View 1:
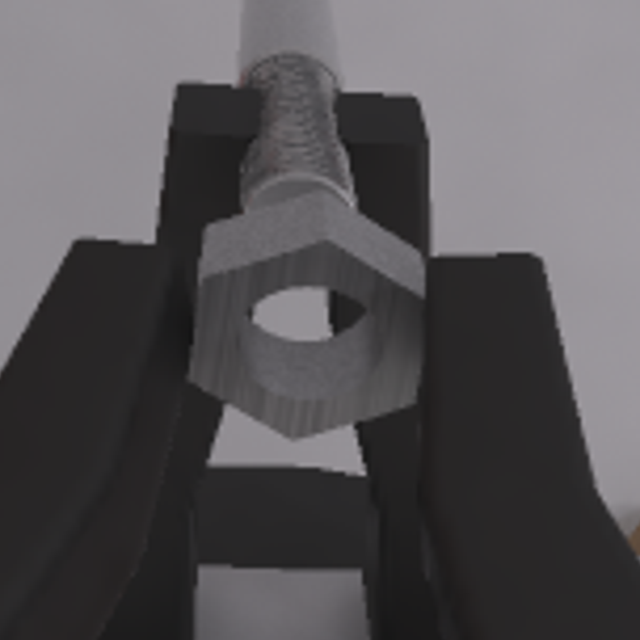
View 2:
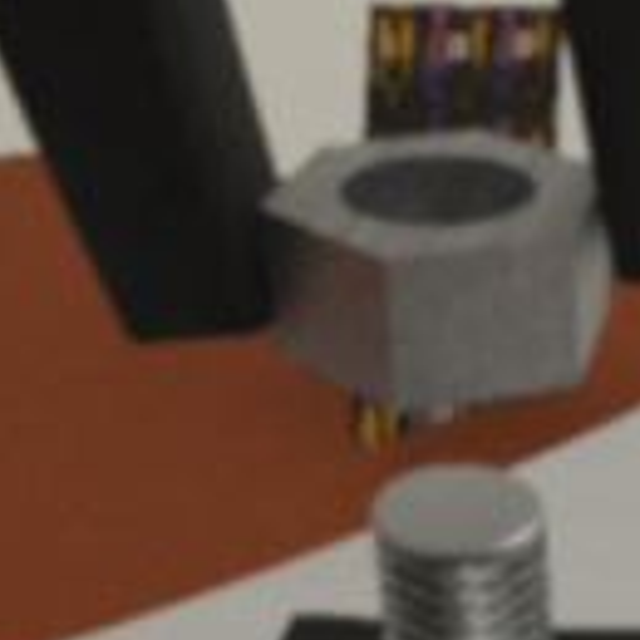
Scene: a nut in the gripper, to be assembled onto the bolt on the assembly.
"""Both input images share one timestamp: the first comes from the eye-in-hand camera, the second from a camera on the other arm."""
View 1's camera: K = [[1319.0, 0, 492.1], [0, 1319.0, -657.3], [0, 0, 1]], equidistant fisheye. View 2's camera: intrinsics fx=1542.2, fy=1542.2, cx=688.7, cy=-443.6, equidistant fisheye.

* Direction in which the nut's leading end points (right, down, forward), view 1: [-0.17, 0.18, 0.97]
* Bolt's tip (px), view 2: (457, 505)
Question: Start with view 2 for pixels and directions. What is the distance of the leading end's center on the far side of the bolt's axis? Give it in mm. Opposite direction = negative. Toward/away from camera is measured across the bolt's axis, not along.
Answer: 0.1
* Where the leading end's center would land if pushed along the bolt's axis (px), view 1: (300, 223)
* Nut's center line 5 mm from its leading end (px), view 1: (307, 320)
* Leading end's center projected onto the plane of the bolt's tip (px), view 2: (457, 505)
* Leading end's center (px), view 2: (445, 332)
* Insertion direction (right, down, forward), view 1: [-0.16, 0.18, 0.97]
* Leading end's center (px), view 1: (305, 288)
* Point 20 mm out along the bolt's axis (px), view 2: (436, 185)
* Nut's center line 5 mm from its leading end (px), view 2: (440, 249)
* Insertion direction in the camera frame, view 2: [0.01, 1.00, -0.03]
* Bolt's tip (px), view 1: (300, 224)
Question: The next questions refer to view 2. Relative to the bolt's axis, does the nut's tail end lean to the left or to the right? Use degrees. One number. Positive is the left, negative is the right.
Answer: -0.1
